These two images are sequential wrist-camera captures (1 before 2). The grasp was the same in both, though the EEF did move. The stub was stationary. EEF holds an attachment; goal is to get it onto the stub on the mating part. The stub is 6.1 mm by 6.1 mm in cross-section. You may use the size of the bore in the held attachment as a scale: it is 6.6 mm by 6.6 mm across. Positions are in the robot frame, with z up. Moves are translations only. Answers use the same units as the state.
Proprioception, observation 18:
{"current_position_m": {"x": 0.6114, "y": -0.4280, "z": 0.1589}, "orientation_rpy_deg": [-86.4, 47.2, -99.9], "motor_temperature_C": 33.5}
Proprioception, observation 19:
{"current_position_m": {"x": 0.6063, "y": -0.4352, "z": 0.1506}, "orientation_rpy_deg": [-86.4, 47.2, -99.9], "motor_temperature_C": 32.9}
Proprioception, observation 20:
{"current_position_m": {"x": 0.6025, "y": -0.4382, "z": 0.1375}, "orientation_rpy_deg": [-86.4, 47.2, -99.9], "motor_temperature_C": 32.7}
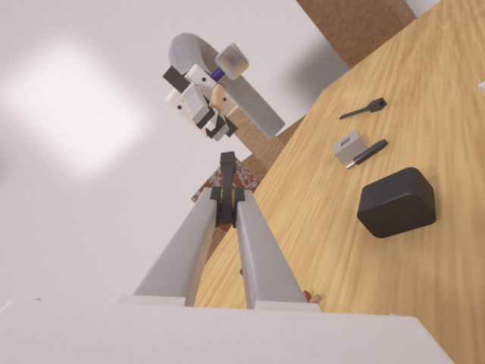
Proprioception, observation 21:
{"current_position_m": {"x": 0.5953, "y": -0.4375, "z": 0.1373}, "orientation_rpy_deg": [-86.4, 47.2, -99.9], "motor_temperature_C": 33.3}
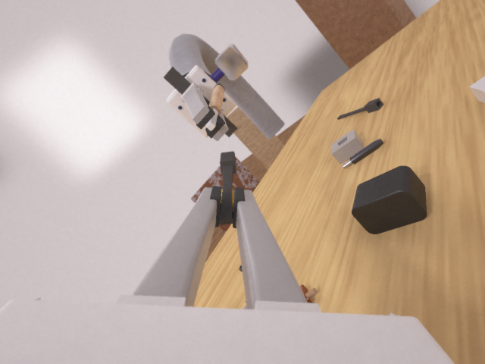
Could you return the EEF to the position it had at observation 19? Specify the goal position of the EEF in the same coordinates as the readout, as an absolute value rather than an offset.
{"x": 0.6063, "y": -0.4352, "z": 0.1506}

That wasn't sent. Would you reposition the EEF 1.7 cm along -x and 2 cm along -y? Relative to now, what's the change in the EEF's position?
{"x": -0.0170, "y": -0.0200, "z": 0.0000}
